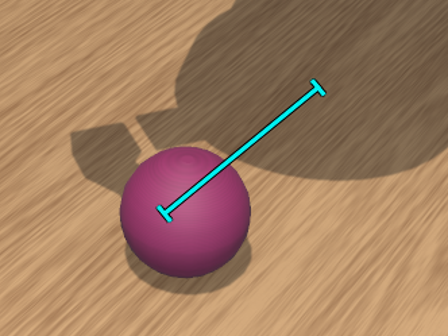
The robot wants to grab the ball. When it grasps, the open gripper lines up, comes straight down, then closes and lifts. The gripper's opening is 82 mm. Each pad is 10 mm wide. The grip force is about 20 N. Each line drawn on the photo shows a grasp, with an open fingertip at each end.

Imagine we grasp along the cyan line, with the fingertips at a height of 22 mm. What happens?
A finger hits the ball on the way in.
